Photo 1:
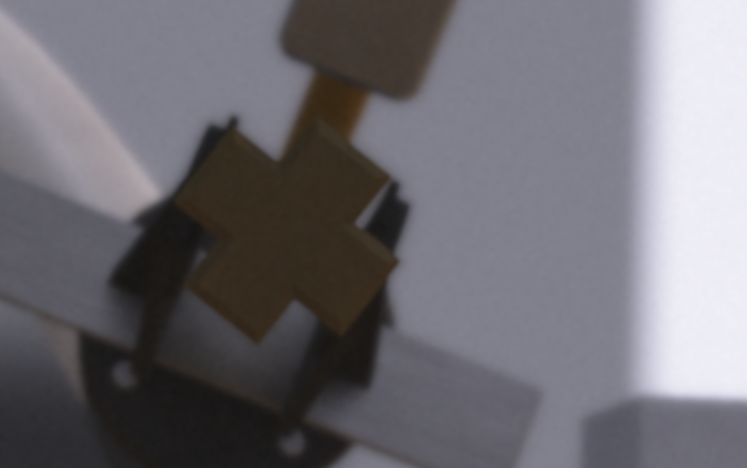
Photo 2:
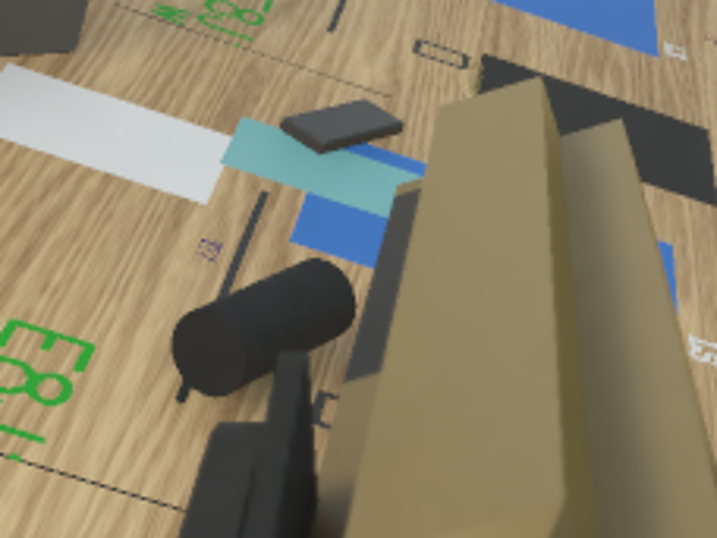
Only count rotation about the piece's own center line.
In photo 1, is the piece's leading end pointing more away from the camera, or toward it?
toward

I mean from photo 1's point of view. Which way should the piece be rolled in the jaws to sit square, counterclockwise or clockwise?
counterclockwise

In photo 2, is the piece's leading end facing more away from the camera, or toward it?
away

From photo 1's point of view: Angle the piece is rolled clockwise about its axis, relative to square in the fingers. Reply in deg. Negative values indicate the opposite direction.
17

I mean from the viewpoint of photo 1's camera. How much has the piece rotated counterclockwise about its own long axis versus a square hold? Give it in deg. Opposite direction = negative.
-17
